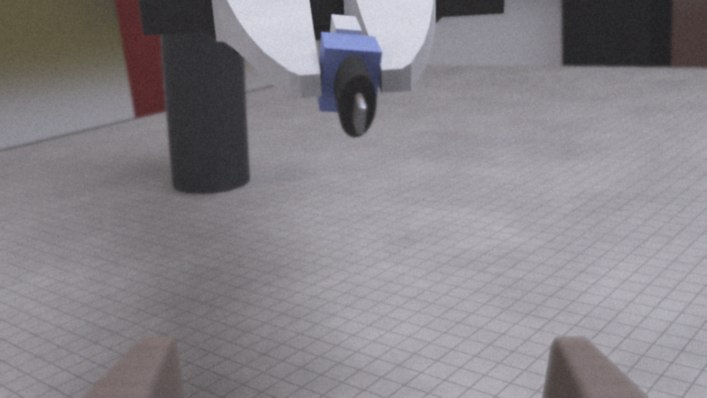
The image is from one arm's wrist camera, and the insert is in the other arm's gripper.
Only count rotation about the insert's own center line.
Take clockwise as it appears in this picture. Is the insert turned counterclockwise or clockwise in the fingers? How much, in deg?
8 degrees clockwise
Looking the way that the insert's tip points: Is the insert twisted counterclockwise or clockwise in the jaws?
Counterclockwise
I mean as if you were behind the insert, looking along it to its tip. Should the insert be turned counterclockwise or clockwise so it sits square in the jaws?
Clockwise
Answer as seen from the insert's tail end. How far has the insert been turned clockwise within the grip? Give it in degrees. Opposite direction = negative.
-8
